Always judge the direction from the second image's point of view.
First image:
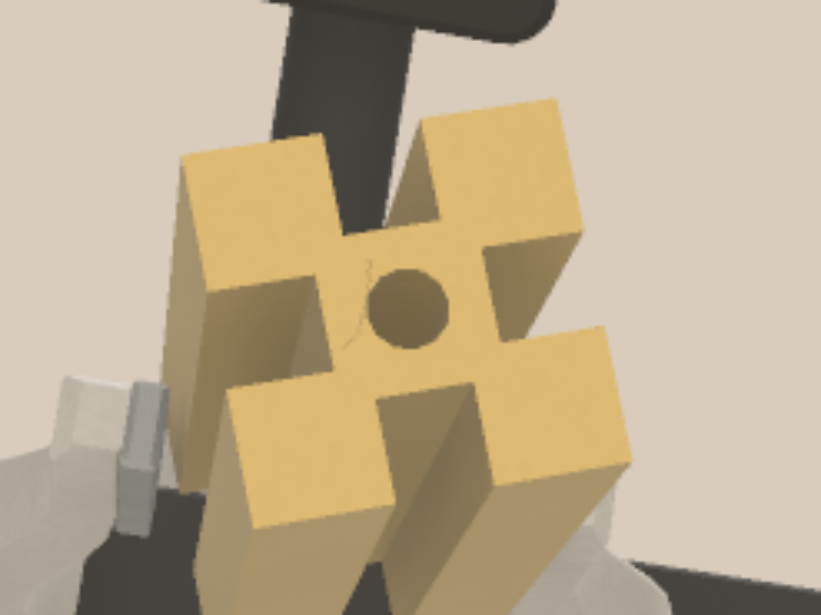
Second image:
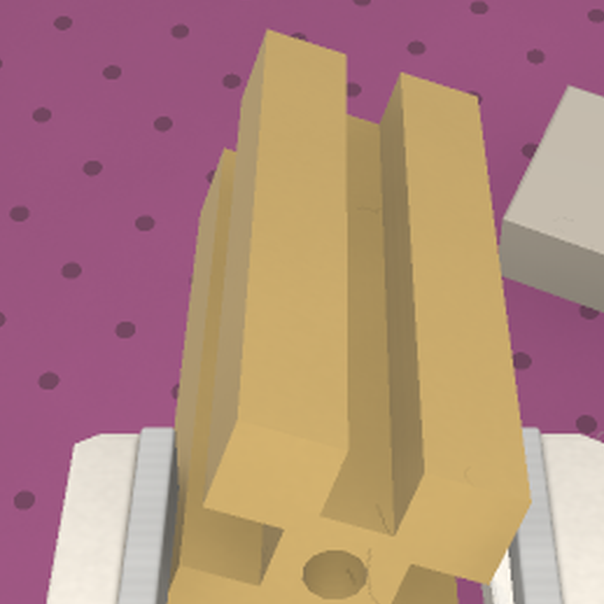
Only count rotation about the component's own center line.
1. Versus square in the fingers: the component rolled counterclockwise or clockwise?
Clockwise

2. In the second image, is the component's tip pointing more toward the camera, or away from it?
Away
